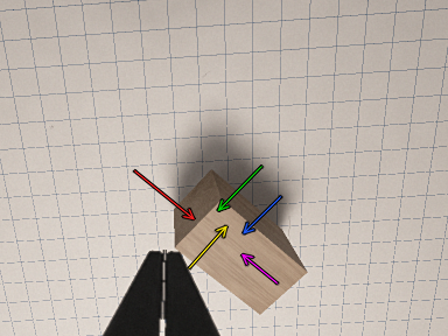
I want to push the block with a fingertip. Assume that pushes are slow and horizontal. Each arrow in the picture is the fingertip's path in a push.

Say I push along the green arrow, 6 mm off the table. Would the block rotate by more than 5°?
Yes.
